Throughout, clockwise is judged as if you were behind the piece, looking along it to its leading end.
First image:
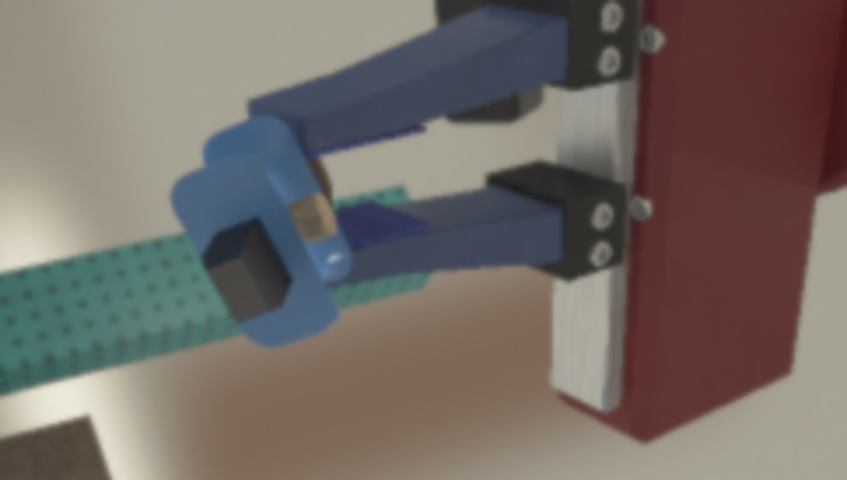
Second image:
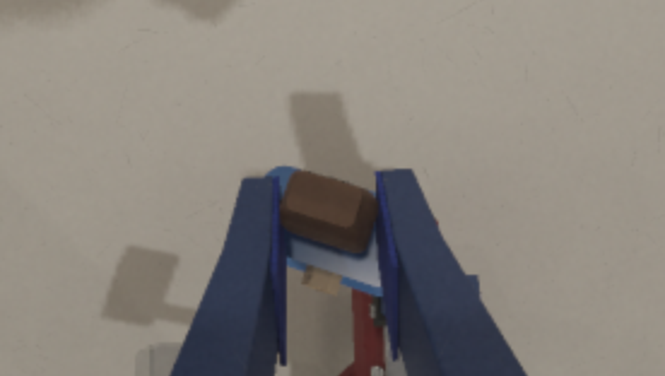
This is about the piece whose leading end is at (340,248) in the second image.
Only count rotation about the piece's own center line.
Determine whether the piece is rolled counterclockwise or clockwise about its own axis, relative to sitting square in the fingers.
Clockwise
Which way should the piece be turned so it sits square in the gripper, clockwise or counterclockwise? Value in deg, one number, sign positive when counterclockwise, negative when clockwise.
21.3
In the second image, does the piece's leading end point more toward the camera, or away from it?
Away
